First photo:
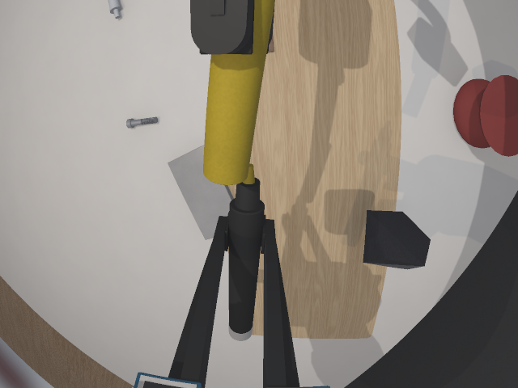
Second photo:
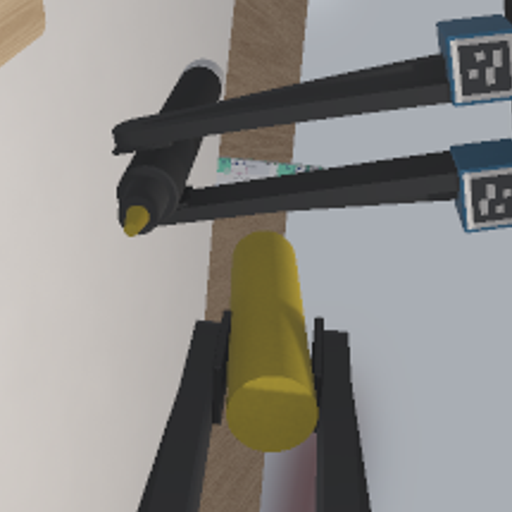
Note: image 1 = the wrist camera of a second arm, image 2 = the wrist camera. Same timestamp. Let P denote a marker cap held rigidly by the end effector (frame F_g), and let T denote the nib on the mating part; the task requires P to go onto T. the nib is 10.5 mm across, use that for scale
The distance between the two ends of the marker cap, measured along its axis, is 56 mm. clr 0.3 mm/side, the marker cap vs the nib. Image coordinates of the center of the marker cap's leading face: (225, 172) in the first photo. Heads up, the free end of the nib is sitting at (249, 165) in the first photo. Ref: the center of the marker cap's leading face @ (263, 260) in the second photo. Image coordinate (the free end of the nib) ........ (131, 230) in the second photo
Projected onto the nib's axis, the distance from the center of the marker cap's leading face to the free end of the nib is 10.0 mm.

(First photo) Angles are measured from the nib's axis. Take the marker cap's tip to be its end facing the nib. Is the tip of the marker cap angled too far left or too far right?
Too far left
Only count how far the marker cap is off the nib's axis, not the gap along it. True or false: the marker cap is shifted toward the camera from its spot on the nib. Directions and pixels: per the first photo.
True
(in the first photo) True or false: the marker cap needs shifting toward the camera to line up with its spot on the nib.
False
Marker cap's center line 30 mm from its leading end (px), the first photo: (236, 68)
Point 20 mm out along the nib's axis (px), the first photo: (252, 115)
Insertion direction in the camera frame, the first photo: [-0.07, 0.87, 0.50]
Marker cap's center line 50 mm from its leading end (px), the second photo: (270, 392)
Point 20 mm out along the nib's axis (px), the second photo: (110, 275)
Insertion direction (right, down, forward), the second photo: [0.00, -0.44, 0.90]
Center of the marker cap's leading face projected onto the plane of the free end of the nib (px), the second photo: (266, 237)
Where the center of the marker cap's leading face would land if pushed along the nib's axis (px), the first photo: (225, 202)
